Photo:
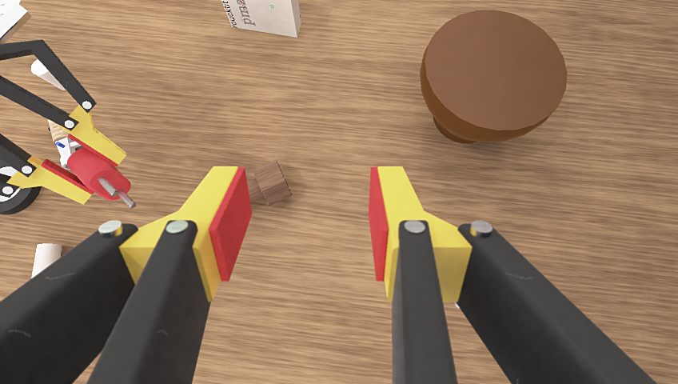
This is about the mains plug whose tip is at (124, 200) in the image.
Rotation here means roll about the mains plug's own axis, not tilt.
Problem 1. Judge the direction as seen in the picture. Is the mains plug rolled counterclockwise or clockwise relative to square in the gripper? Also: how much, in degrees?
8° clockwise
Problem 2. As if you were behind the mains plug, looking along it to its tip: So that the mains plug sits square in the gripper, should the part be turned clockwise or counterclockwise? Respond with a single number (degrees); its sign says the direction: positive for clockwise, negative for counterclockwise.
8
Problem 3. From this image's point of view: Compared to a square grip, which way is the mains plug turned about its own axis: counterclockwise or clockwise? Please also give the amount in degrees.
8° clockwise
